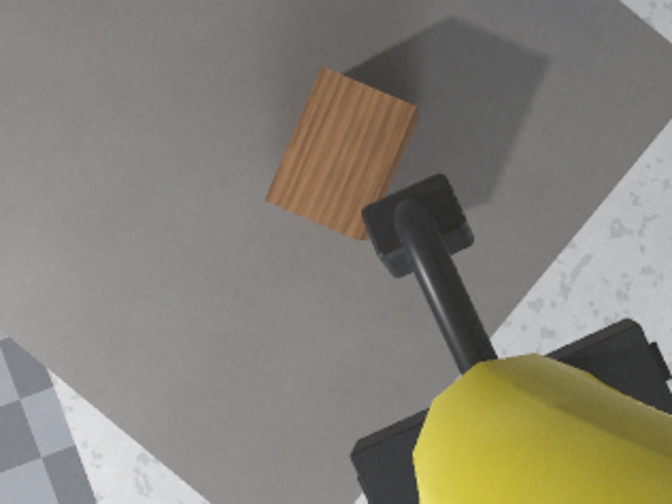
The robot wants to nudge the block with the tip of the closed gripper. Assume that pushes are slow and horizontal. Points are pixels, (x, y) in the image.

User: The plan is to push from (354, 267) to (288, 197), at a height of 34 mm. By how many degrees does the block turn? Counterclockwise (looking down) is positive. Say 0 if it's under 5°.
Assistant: -35
